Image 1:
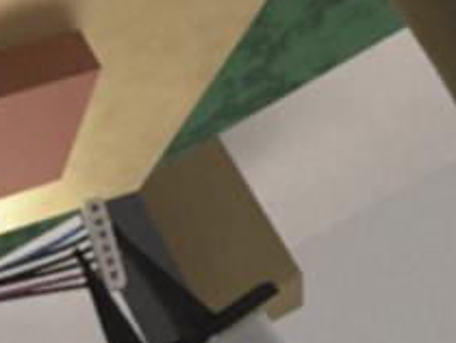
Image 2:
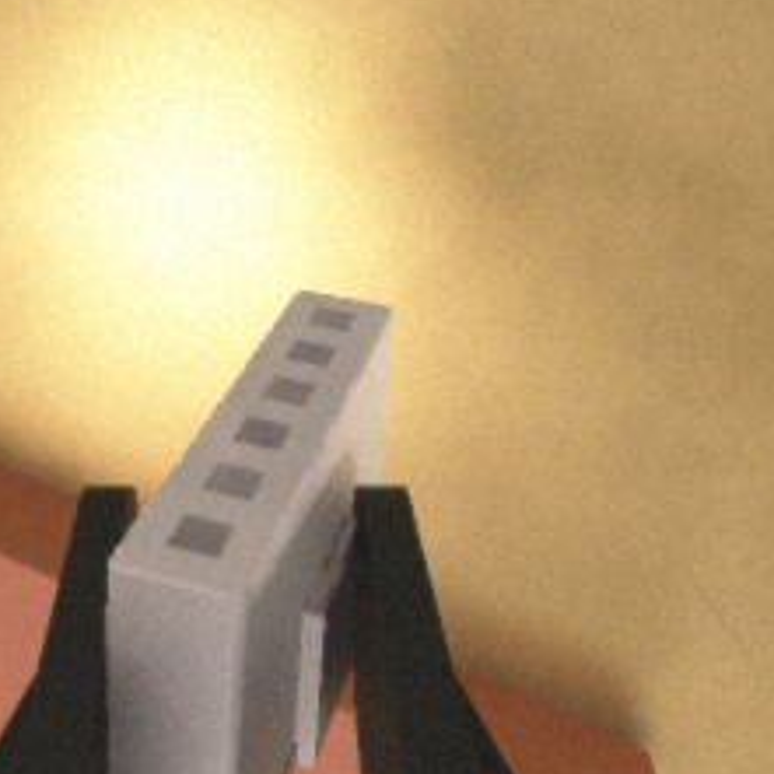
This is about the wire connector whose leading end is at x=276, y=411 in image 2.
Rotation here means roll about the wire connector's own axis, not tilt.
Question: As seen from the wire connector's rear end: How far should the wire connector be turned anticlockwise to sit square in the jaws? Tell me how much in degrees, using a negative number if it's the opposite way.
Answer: -19
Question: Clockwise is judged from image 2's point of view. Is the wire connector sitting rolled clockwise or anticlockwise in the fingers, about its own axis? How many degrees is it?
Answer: 19 degrees clockwise
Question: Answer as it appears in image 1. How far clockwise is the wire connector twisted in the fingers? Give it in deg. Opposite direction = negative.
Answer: 19
